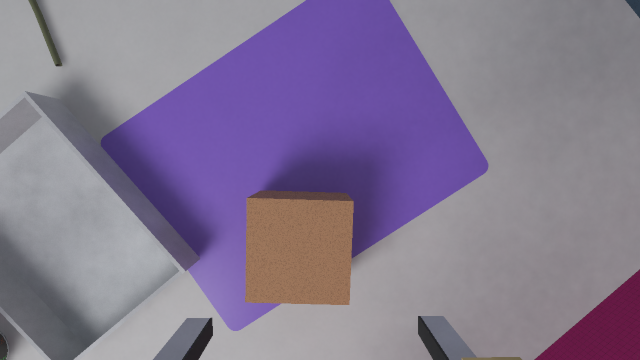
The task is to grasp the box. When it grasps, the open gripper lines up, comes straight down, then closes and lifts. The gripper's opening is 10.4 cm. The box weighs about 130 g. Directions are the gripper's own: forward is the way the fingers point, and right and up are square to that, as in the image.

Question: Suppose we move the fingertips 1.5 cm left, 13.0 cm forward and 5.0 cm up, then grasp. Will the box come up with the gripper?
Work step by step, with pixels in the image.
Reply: Open fingertips: [244, 196] and [355, 195]
Their height above the table: 3.3 cm
Way in: clear.
The fingers overlap it by 2.9 cm from their tips.
Width at the pads: 8.9 cm
Once gripped, the pads press on it head-on.
Weight: about 130 g
Center of mass: [300, 242], 4.5 cm horizontally from the middle of where it's gripped
The pads can hold that.
Answer: Yes
